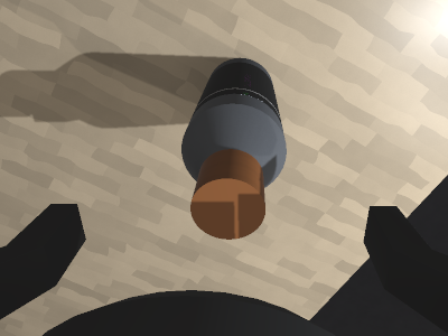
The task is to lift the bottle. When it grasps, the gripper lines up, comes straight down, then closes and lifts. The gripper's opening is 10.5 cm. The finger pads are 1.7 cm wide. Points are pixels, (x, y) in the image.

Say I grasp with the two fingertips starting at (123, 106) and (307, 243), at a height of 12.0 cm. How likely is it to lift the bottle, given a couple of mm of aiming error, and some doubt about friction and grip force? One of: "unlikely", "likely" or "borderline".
likely
